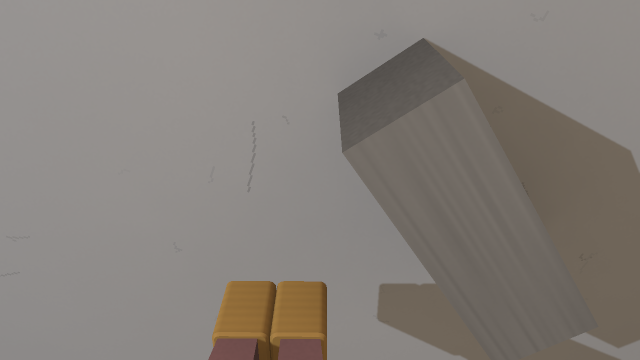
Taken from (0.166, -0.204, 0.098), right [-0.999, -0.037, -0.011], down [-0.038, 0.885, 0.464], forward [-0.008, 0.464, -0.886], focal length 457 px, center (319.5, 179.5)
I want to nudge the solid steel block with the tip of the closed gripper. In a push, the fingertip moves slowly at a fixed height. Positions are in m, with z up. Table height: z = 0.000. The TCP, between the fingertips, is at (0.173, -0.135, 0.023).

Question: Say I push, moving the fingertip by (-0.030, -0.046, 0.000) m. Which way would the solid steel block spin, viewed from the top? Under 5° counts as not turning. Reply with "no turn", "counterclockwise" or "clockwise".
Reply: clockwise

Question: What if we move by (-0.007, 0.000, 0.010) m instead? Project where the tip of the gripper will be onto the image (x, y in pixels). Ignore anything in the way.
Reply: (311, 341)
